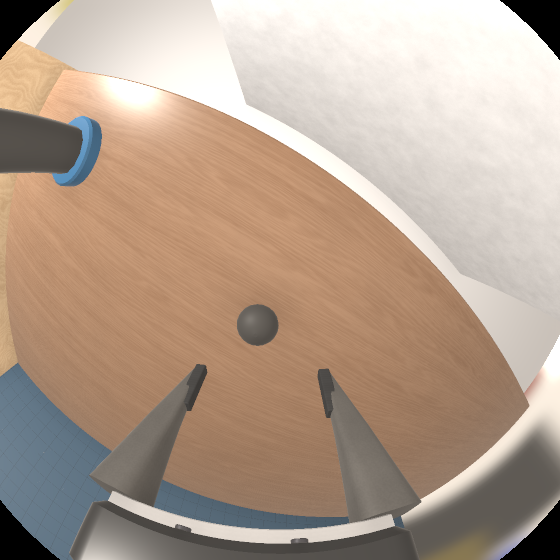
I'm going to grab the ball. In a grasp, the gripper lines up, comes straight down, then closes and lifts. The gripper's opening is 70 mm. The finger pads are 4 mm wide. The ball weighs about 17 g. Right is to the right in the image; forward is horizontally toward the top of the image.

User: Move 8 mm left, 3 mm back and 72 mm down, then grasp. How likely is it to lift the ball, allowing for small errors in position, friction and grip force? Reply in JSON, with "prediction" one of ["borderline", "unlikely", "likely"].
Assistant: {"prediction": "likely"}

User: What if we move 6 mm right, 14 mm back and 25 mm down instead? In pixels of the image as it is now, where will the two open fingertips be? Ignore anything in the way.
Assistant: (226, 363) and (318, 366)

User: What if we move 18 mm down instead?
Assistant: (214, 353) and (314, 356)

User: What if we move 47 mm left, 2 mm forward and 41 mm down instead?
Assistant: (169, 331) and (250, 337)

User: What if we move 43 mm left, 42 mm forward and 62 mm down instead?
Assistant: (176, 279) and (256, 281)

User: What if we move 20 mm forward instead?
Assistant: (201, 342) and (320, 346)

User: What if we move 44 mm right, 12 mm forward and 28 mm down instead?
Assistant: (276, 333) and (370, 332)

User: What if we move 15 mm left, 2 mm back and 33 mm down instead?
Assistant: (200, 343) and (290, 347)

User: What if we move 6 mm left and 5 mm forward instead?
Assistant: (196, 361) and (308, 367)
